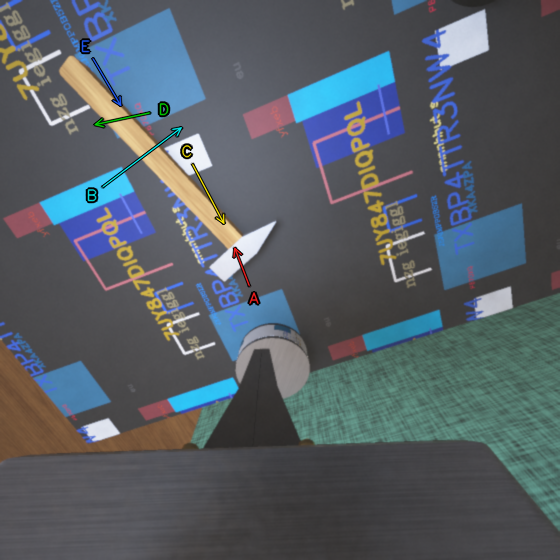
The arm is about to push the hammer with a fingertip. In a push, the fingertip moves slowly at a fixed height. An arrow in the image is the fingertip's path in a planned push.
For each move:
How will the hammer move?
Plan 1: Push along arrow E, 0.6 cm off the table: It slides along with almost no turn.
